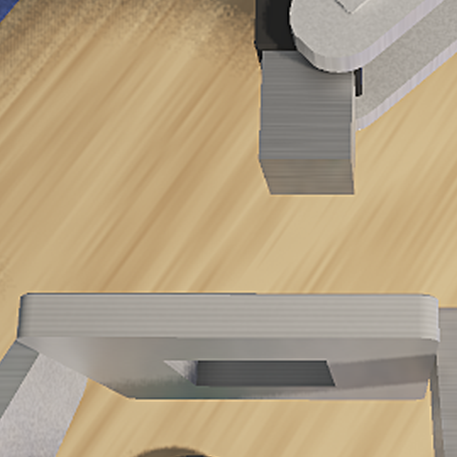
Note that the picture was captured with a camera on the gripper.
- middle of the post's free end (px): (308, 177)
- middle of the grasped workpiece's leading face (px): (257, 337)
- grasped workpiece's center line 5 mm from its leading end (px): (256, 371)
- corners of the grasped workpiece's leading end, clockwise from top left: (13, 291), (439, 293), (424, 368), (132, 368)
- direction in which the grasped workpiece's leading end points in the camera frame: [0.00, -0.98, 0.22]
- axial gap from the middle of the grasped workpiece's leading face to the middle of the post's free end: 0.0253 m
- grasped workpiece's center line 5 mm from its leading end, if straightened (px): (256, 371)
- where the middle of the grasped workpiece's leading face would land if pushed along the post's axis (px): (263, 176)

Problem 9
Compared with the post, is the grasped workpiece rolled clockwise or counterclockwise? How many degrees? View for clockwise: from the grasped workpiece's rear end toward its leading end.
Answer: 0.0°

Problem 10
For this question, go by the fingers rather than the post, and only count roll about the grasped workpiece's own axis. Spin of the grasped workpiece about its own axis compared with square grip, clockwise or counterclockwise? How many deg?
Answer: 0.0°

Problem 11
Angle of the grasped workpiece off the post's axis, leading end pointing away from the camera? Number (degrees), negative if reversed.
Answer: -0.8

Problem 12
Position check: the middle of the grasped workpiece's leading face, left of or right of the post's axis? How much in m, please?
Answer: left, 0.0070 m

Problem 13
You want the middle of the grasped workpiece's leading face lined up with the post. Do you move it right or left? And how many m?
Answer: right, 0.0070 m

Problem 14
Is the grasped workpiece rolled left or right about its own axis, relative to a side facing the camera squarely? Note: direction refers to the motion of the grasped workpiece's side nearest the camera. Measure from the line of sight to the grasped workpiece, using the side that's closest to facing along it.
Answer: left

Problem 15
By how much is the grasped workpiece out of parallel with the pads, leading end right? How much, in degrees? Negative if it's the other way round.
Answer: +0.2
